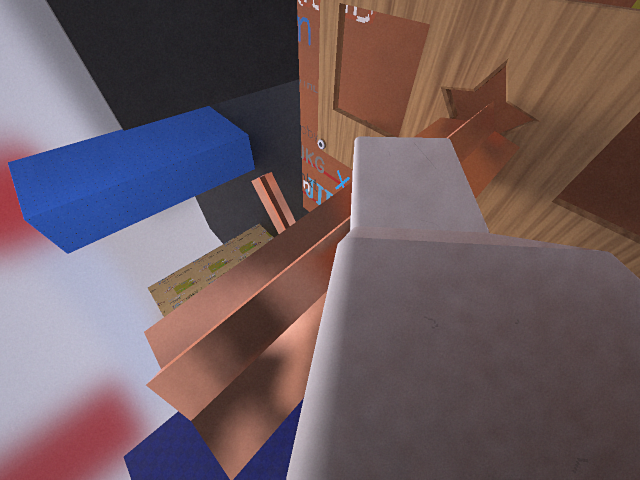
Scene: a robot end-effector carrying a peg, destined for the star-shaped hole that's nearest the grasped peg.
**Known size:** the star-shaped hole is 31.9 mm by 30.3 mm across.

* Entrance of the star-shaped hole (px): (477,119)
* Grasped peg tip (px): (471,143)
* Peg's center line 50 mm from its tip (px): (396,211)
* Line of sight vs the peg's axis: 29°
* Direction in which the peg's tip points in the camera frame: [0.70, -0.56, 0.45]
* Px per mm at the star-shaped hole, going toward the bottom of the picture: 3.0
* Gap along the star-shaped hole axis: 2 mm
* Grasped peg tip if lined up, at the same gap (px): (474,120)
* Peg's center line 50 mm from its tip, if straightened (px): (391,202)
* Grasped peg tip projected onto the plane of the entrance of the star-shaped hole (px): (474,141)
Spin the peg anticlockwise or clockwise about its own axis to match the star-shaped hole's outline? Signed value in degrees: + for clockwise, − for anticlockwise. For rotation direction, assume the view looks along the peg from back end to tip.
0
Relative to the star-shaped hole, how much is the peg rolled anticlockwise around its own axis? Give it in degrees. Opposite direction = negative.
0
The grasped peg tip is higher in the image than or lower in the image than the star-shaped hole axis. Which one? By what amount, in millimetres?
Lower, 8 mm
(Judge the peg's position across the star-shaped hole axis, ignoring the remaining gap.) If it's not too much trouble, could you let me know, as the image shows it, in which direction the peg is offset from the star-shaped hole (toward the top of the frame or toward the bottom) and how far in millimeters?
Toward the bottom of the frame, 8 mm
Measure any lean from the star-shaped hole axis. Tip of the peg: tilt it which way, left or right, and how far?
3° to the right
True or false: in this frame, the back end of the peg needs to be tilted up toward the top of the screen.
True
